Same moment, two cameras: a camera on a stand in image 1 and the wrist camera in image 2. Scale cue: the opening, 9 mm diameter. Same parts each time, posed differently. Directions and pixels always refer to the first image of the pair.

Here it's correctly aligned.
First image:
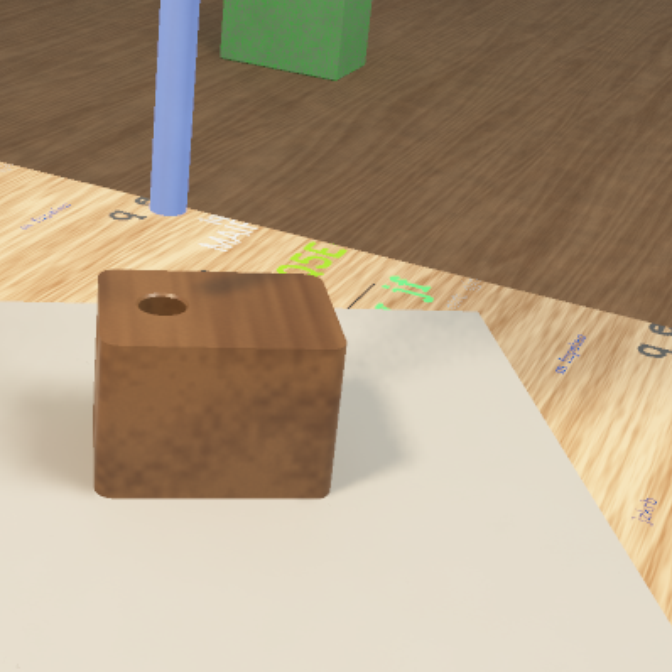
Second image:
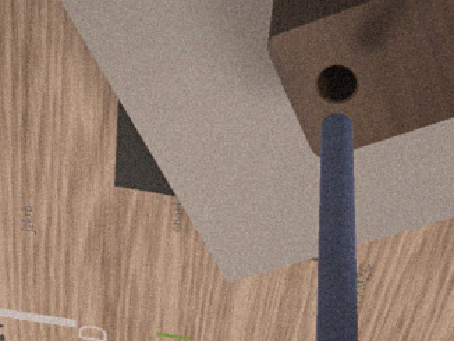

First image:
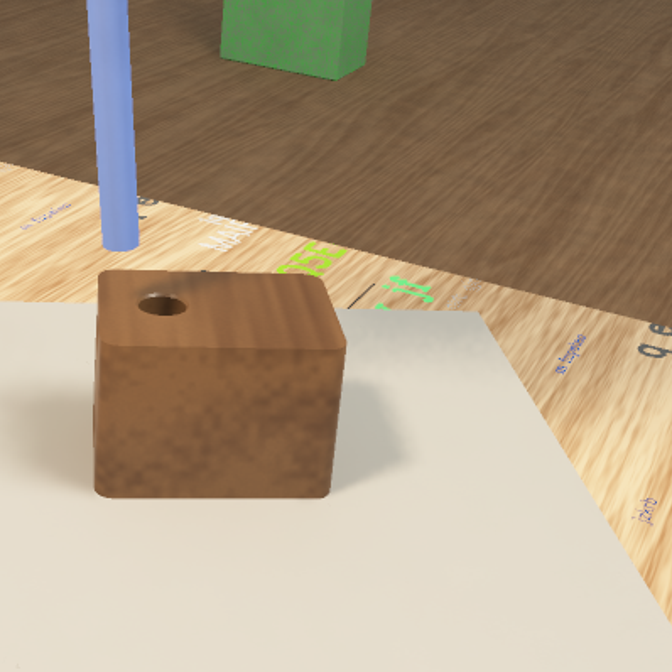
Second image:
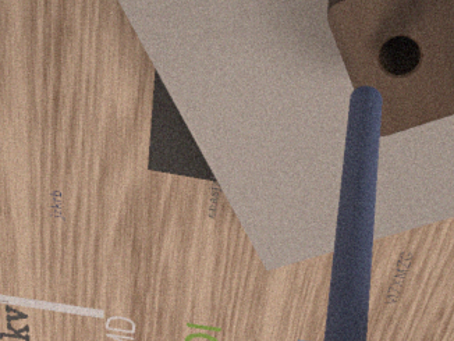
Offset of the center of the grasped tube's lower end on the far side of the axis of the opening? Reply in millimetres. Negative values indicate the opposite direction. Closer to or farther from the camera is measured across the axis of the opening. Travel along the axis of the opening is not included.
-1

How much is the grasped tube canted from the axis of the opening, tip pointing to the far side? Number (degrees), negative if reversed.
3.2

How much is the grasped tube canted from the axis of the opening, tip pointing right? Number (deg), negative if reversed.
5.2
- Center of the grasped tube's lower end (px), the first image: (121, 243)
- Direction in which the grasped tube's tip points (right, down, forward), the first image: [0.01, 0.90, 0.43]

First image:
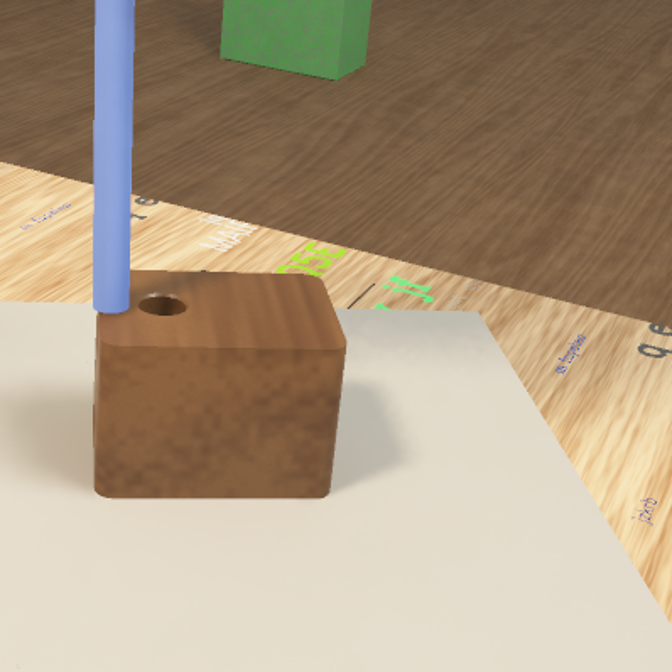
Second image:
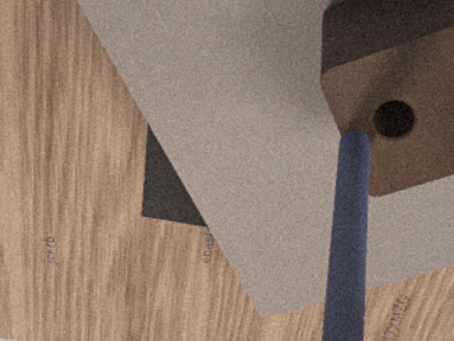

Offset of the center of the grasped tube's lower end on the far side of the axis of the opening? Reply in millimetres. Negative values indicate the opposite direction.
-3

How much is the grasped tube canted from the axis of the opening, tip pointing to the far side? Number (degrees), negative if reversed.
-3.6

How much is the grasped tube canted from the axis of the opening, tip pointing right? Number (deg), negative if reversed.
1.6
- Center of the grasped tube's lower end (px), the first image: (110, 306)
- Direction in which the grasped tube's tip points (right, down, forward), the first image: [-0.04, 0.95, 0.32]

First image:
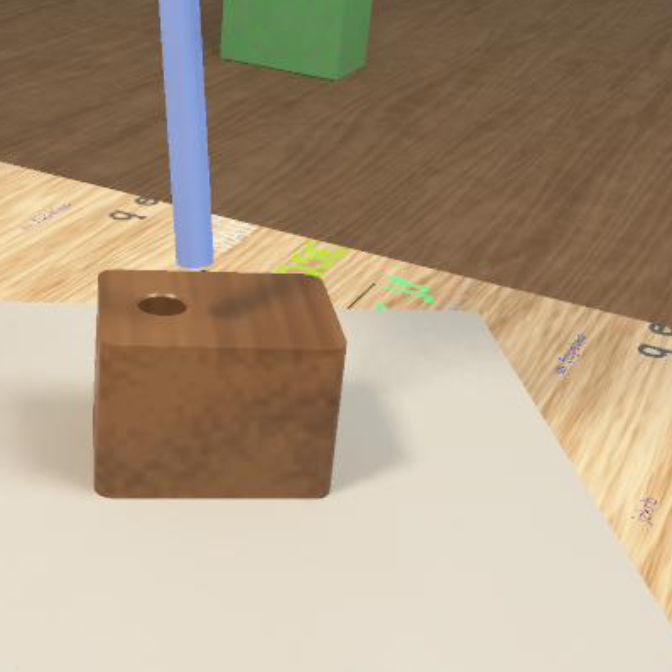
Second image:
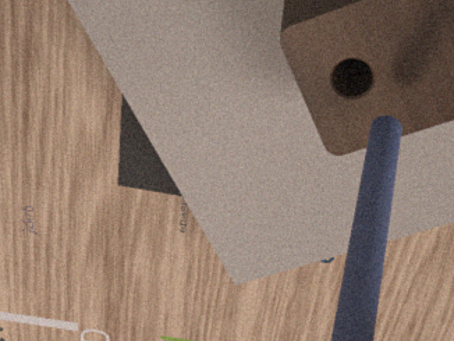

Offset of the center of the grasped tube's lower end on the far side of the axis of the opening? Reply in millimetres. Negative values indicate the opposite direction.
-7

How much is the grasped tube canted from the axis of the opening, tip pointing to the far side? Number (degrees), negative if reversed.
-2.0

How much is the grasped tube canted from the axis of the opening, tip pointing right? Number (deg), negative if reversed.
6.8
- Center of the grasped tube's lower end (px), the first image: (195, 261)
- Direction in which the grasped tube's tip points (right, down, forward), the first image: [0.05, 0.94, 0.34]

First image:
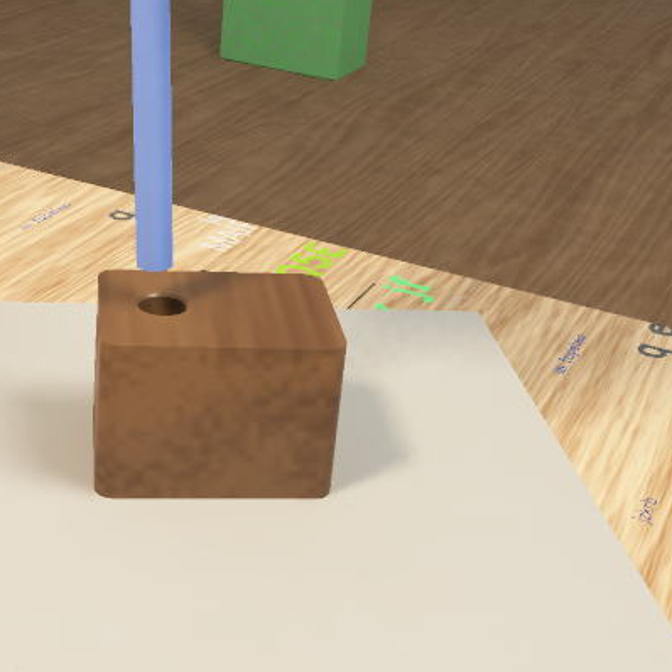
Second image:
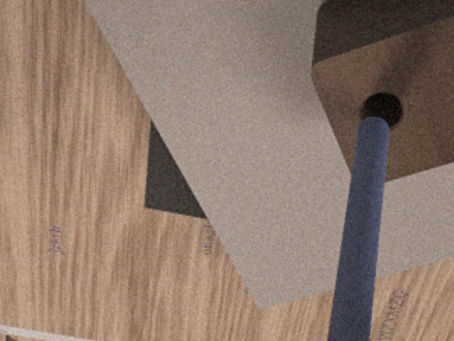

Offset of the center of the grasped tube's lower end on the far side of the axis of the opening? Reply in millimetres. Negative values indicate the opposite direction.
0

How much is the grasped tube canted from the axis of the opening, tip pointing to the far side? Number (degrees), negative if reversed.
-1.0

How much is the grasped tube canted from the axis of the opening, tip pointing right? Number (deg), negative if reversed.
3.8
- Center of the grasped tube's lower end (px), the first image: (154, 264)
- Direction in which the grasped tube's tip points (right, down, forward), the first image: [-0.01, 0.93, 0.36]
